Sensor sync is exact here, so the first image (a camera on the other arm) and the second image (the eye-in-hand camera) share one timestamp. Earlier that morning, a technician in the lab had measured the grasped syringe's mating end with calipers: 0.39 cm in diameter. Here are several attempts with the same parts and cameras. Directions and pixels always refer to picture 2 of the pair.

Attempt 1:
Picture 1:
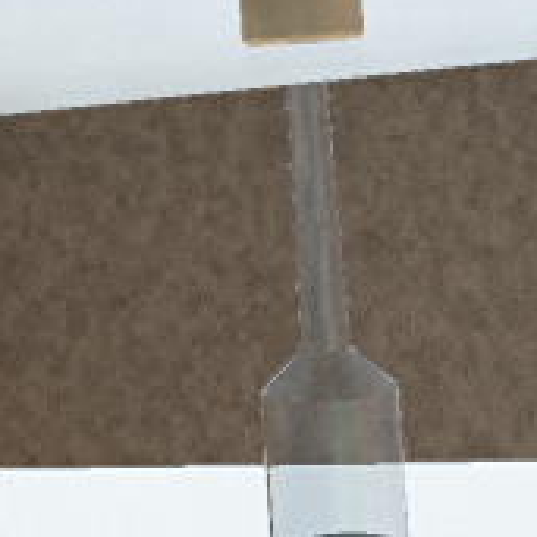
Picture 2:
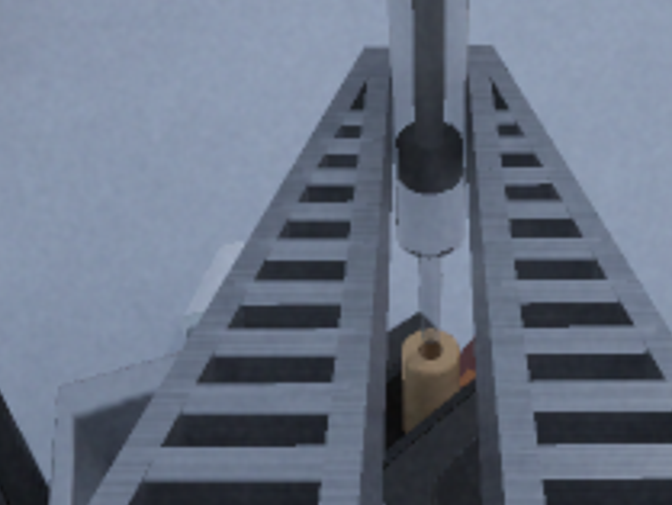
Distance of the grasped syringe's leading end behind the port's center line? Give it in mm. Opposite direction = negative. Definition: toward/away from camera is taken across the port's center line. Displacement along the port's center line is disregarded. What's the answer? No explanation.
0.0
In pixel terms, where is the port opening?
(430, 349)

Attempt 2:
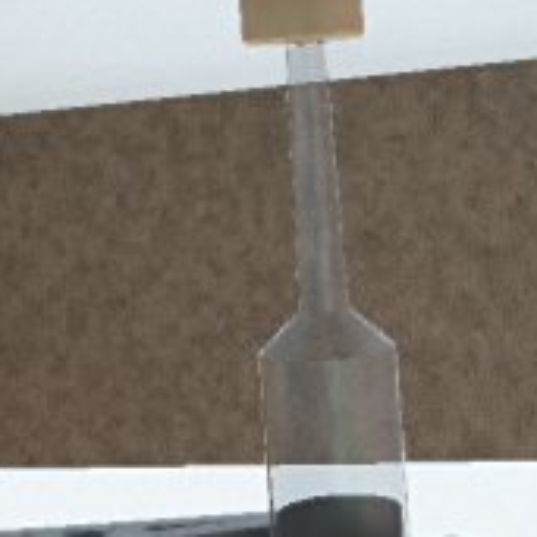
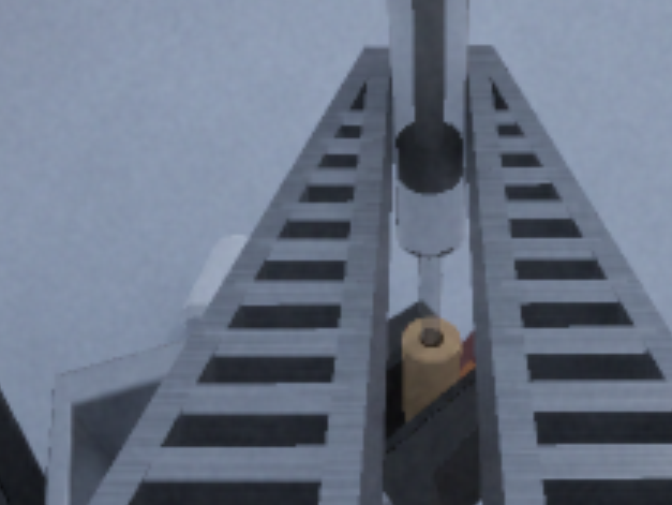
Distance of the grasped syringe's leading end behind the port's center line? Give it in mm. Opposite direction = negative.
0.0
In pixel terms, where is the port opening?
(431, 338)
